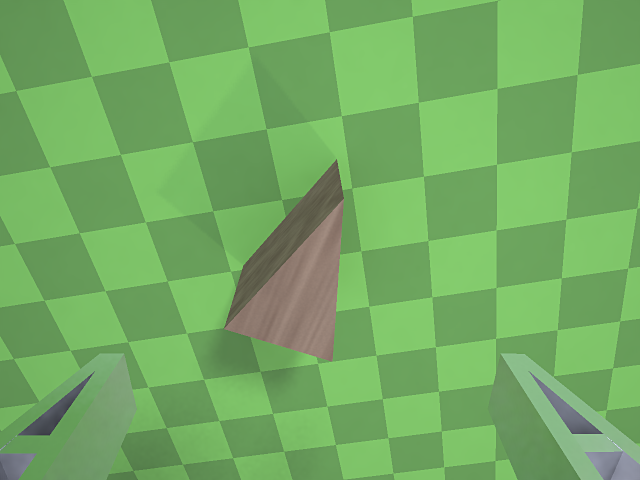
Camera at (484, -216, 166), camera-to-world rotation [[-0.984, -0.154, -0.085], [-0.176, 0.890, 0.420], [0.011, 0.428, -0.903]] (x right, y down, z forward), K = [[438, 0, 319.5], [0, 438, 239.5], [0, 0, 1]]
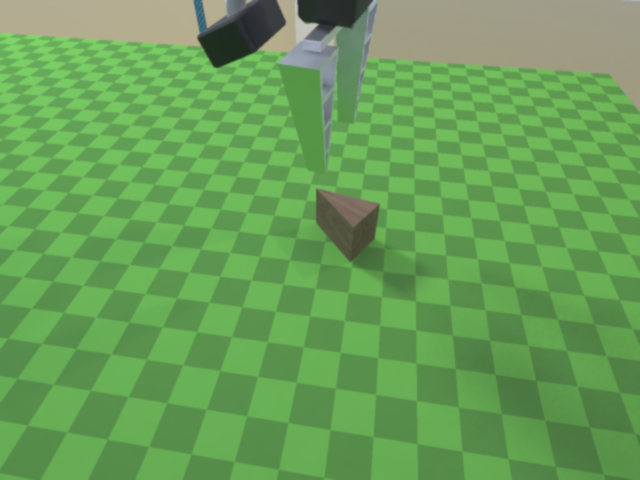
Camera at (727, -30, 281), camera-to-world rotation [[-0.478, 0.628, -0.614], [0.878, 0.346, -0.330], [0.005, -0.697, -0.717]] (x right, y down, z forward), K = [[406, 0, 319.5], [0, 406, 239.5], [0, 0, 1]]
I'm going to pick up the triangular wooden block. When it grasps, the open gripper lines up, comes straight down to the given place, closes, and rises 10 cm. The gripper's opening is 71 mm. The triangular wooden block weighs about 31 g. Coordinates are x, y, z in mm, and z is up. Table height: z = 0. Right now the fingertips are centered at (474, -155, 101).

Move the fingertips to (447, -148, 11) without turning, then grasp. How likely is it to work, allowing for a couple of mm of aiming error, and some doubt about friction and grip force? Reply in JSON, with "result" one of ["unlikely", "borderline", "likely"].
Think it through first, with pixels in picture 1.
Open fingertips: (286, 236) and (466, 237)
Their height above the table: 11 mm
Way in: a finger hits the triangular wooden block at (265, 283).
Answer: {"result": "unlikely"}
